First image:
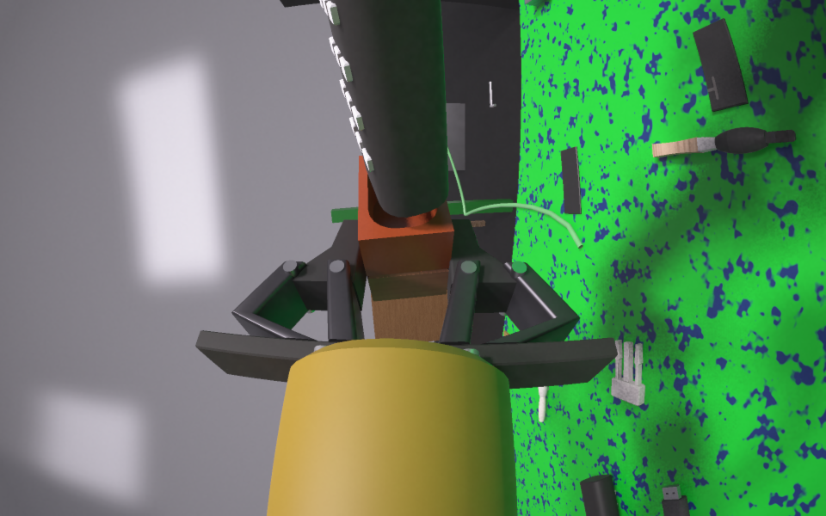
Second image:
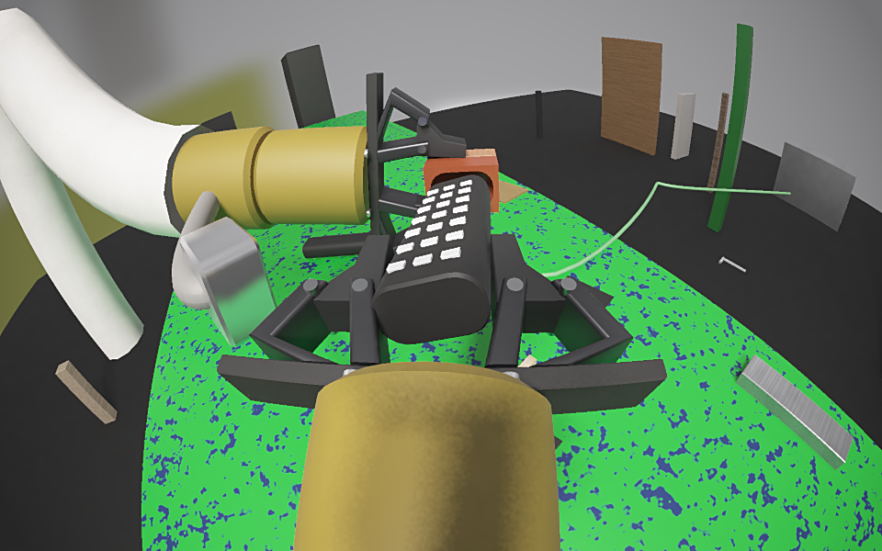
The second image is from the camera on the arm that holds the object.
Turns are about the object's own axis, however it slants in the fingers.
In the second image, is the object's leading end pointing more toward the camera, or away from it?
Away
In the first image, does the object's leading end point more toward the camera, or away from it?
Away
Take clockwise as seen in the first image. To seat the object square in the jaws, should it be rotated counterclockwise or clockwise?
Clockwise
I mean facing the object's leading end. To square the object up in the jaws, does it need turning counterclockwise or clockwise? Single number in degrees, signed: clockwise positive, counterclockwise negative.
-16
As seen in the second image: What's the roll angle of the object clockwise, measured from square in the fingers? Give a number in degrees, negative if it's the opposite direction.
-16
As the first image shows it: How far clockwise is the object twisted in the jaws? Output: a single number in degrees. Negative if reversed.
-16
